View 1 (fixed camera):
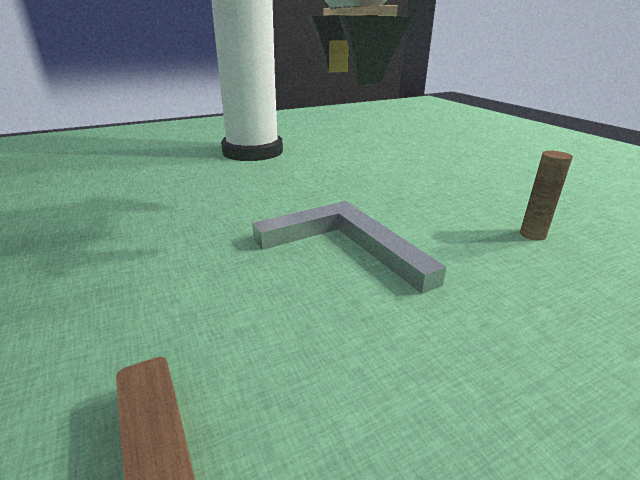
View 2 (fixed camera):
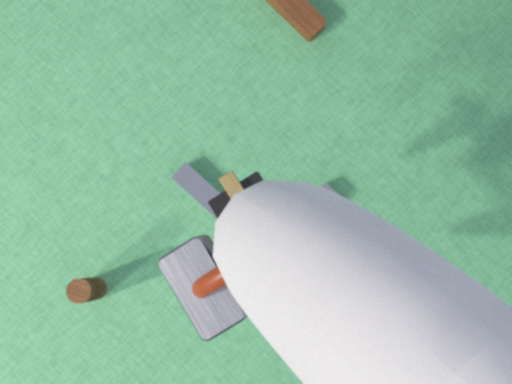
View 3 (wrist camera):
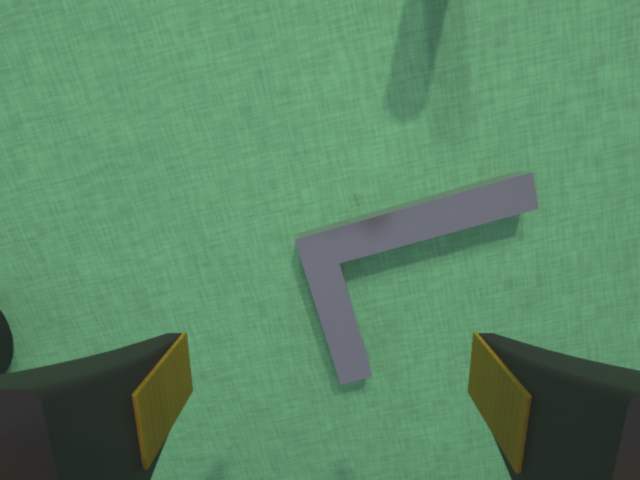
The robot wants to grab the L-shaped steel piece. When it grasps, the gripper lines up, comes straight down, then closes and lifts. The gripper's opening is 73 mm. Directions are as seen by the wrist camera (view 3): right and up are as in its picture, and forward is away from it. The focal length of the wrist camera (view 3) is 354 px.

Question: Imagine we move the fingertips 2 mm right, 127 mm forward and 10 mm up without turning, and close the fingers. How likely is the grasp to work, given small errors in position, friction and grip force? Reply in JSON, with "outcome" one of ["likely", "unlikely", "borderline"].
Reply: {"outcome": "borderline"}
